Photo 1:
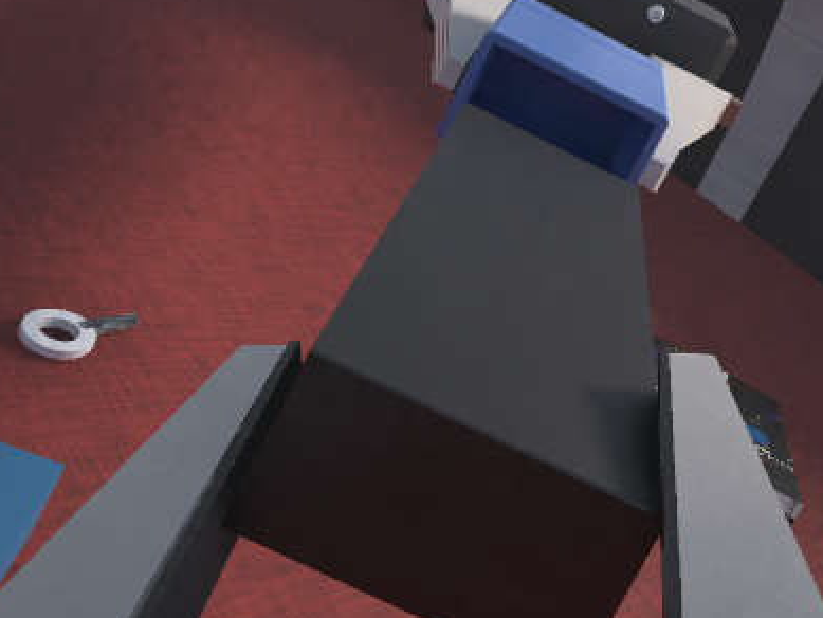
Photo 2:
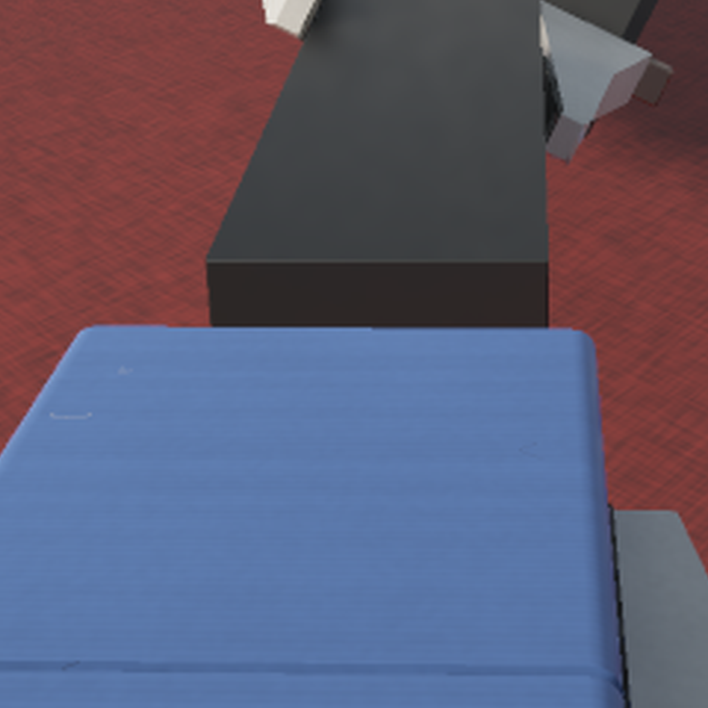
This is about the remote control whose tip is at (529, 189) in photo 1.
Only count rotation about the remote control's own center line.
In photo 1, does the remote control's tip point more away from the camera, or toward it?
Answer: Away

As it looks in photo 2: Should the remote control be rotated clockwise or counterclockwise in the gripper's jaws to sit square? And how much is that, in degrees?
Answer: 26° clockwise

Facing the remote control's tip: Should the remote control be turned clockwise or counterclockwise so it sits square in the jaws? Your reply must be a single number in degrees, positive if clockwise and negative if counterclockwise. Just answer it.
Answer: +26

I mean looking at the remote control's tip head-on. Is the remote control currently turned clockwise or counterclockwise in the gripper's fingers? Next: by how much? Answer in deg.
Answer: 26° counterclockwise

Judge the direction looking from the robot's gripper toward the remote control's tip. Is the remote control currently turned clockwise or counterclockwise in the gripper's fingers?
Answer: Clockwise
